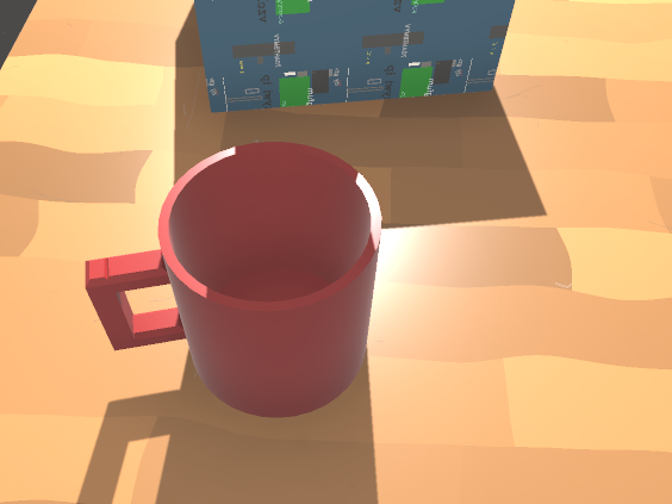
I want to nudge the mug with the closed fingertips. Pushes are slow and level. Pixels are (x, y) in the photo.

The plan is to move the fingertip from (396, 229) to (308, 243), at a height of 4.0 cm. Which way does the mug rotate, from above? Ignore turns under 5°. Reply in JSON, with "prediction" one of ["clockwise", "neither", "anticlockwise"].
{"prediction": "anticlockwise"}
